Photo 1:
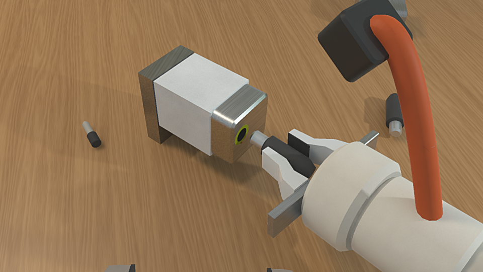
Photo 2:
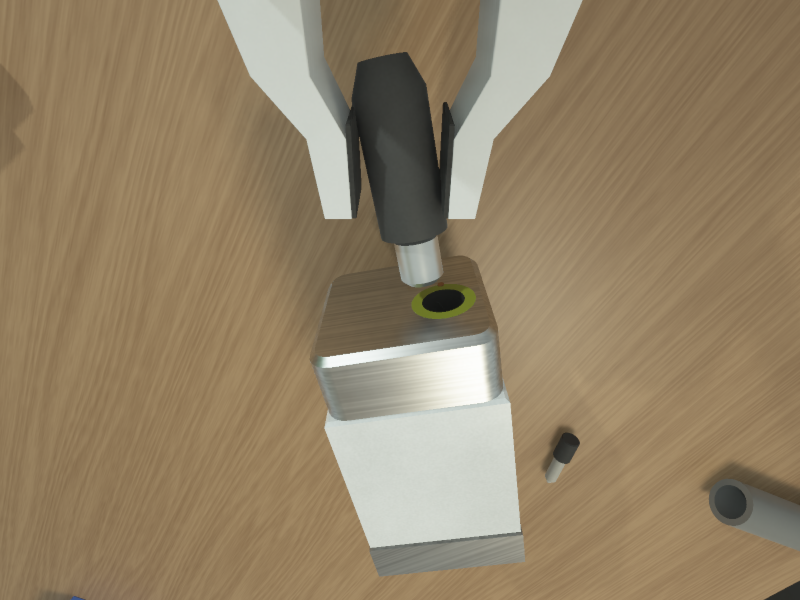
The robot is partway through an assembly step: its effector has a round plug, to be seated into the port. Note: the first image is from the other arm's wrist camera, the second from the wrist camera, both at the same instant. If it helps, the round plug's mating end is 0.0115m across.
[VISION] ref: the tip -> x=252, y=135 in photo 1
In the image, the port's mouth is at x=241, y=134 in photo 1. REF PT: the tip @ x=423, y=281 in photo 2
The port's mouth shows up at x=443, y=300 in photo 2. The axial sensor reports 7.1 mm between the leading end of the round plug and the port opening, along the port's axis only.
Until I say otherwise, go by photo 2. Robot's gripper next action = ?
Swing the round plug's rear end 6° closer to the camera, pivoting on its tip. Shift the round plug 4.5 mm right. Then slide it straight in.
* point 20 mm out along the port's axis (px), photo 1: x=262, y=146
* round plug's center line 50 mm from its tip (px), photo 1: x=306, y=170
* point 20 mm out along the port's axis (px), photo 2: x=432, y=234
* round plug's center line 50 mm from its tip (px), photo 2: x=386, y=78
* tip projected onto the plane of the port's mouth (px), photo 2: x=427, y=303
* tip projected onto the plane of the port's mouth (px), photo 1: x=245, y=131
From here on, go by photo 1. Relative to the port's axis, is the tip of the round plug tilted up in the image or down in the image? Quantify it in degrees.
up, 4°
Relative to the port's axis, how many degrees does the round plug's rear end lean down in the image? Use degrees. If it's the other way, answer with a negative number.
+4
